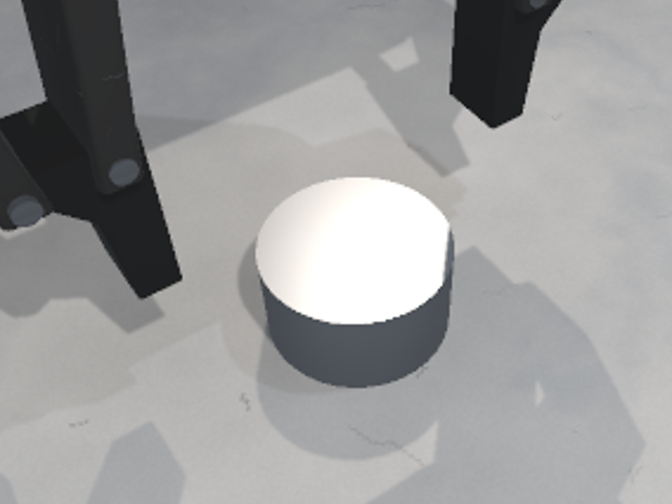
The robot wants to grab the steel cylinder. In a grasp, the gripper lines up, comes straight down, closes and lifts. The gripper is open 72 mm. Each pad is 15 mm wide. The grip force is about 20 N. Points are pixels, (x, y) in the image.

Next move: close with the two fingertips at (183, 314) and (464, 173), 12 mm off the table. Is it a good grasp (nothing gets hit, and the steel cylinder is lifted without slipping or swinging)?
Yes.
